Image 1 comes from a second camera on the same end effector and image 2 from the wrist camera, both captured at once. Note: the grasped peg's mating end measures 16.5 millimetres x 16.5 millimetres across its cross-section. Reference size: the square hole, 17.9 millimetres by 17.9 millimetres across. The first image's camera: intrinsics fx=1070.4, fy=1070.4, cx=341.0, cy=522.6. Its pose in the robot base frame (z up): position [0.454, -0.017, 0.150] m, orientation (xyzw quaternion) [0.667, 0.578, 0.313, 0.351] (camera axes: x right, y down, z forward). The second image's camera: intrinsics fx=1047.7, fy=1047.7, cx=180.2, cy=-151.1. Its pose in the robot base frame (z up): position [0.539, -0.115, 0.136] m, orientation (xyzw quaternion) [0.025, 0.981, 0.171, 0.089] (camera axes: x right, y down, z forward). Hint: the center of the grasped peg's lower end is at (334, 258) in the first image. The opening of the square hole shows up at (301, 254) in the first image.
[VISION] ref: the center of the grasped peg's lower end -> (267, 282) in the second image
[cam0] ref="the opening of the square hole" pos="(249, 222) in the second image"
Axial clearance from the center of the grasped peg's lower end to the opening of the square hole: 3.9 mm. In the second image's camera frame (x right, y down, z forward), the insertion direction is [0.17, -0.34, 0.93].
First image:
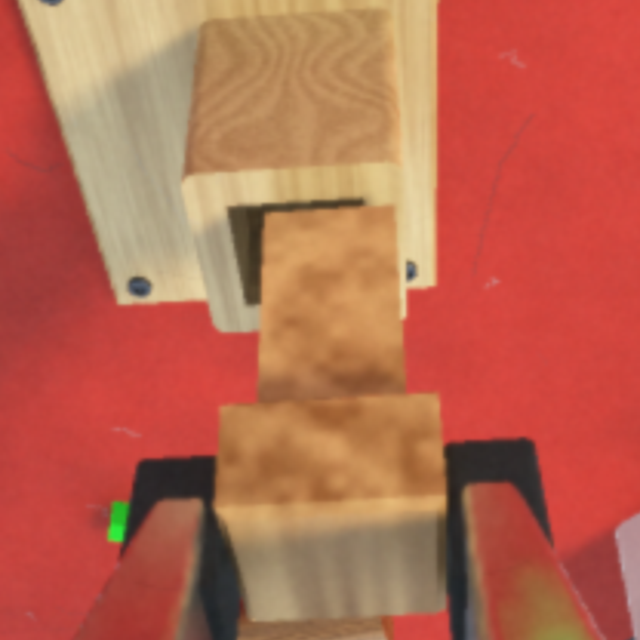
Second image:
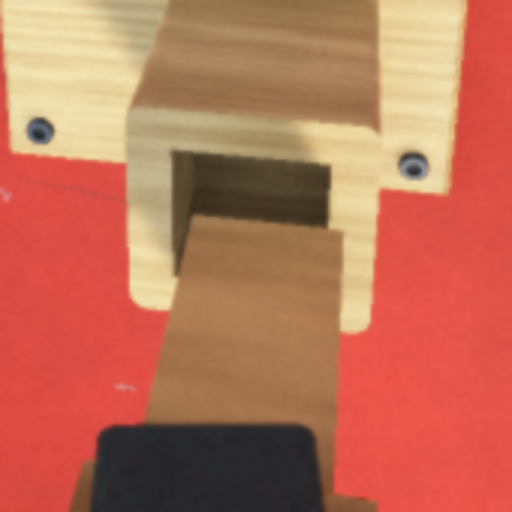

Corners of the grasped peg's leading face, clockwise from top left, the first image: (264, 213), (395, 204), (399, 299), (280, 307)
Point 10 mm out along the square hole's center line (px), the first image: (300, 307)
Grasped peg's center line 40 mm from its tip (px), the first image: (338, 508)
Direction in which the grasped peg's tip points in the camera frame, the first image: [-0.01, -0.83, 0.55]
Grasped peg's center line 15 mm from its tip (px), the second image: (252, 393)
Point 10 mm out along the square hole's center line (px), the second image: (239, 286)
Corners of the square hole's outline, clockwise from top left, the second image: (170, 149), (331, 164), (325, 294), (172, 276)
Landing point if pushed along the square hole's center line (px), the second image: (270, 258)
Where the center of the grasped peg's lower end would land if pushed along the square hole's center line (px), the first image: (334, 238)
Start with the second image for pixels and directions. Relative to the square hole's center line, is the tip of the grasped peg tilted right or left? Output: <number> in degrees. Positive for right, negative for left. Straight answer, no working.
0.2
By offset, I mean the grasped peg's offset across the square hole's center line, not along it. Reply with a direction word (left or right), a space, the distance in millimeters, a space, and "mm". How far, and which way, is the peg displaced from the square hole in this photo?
right 2.9 mm
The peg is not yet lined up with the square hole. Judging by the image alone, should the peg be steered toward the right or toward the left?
Toward the left
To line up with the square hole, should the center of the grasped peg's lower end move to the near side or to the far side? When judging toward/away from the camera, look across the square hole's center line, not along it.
Near side
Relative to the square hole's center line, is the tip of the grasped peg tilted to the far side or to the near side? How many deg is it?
0.0 deg
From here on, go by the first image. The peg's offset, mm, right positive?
4.5 mm
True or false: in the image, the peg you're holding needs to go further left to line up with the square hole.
True
